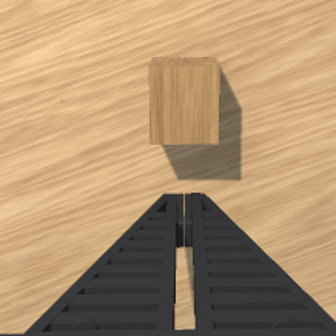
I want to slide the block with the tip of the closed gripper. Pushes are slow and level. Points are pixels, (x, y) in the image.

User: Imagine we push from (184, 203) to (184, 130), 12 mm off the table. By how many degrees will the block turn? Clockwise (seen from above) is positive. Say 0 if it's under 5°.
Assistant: 0

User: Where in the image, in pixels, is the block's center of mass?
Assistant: (184, 98)

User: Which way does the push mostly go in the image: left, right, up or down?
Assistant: up
